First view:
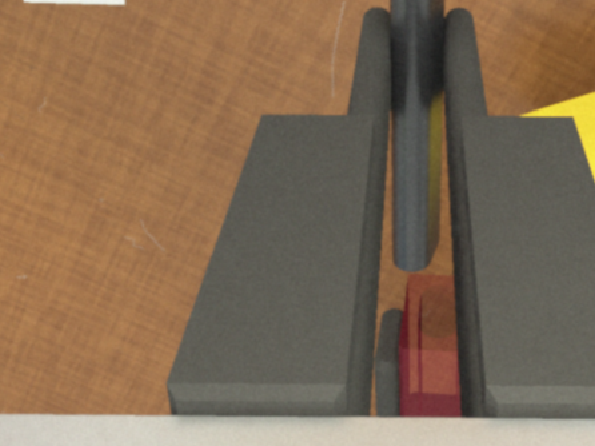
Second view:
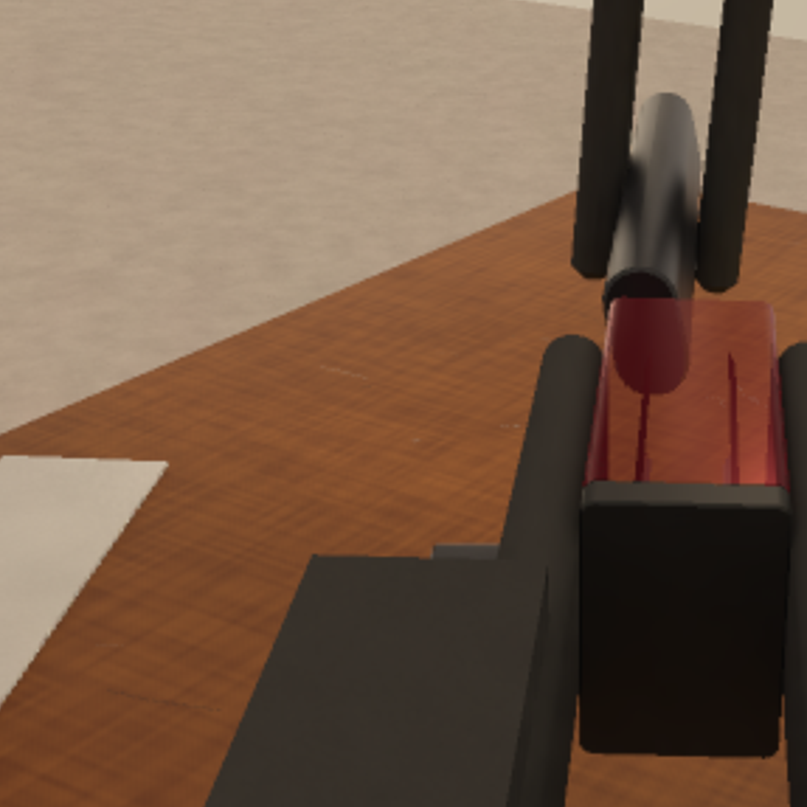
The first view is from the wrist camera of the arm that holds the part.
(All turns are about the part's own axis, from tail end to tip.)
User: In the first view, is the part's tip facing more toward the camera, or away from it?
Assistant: Away
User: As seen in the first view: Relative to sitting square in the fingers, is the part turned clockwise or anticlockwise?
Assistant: Clockwise
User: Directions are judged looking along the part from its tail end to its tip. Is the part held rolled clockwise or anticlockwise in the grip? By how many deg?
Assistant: 16.2° clockwise
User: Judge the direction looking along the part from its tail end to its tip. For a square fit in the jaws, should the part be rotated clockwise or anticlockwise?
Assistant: Anticlockwise
